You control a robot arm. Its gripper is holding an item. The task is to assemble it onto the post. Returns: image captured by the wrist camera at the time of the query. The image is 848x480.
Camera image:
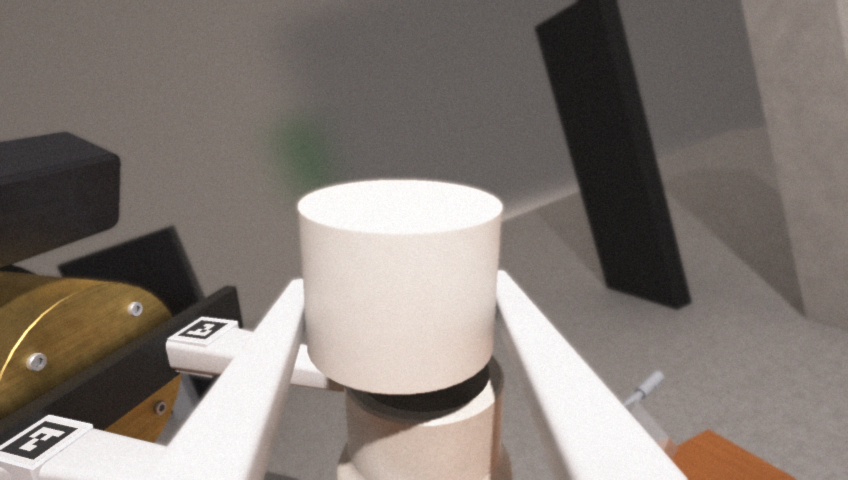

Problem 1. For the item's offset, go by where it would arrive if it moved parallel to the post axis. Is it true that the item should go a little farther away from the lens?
Yes
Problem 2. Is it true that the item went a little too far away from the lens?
No
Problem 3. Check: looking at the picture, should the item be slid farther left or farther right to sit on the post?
Farther right
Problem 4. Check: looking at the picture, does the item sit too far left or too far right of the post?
Too far left
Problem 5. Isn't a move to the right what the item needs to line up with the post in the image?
Yes
